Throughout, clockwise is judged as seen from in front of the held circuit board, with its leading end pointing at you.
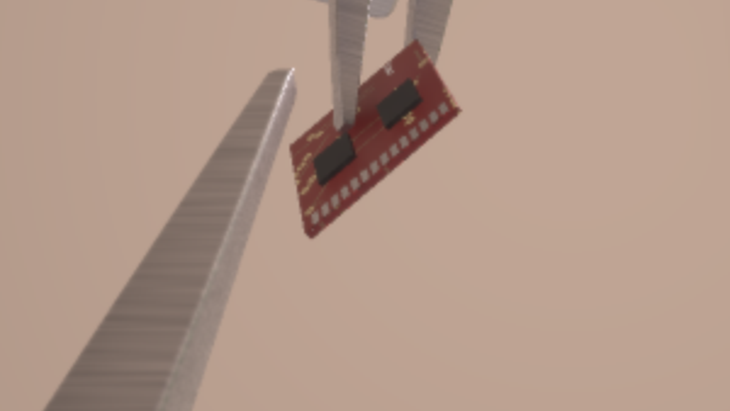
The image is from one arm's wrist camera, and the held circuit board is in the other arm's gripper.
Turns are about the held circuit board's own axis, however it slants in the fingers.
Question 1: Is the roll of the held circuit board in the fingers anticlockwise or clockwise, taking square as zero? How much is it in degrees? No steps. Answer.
Clockwise, 31°

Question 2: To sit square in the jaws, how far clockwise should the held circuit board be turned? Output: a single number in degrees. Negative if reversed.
-31
